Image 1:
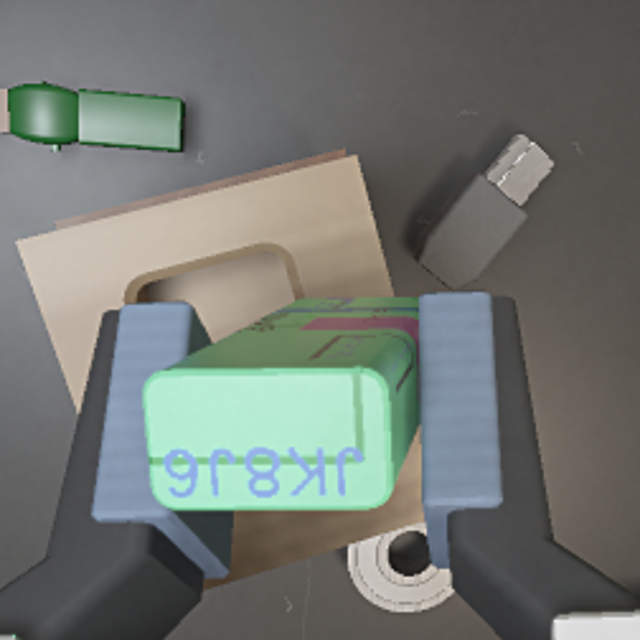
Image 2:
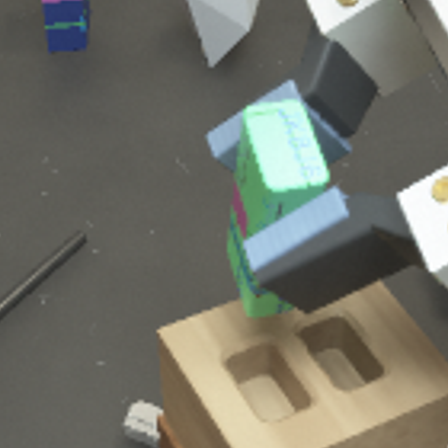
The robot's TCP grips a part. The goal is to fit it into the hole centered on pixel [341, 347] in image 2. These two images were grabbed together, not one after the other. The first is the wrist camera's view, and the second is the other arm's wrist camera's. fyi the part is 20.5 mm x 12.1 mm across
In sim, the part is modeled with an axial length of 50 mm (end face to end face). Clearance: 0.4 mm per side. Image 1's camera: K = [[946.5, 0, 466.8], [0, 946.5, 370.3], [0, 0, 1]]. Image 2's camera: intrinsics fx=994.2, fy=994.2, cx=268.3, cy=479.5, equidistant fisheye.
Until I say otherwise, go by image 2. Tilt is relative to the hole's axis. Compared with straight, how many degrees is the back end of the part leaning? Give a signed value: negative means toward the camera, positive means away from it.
-14°

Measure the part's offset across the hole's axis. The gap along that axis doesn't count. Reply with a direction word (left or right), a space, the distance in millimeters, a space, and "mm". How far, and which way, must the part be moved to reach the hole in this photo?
right 20.0 mm

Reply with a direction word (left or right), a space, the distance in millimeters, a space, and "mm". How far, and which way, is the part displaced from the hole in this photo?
left 20.0 mm

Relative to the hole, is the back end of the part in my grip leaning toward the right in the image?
Yes

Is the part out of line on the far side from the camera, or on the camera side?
On the far side from the camera, 8.6 mm.

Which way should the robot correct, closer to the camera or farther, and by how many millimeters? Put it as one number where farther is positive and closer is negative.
-8.6 mm

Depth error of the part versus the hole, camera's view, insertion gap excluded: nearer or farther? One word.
farther

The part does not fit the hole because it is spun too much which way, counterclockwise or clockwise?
clockwise

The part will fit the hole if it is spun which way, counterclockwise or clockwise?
counterclockwise

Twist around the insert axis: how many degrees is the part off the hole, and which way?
13°, clockwise
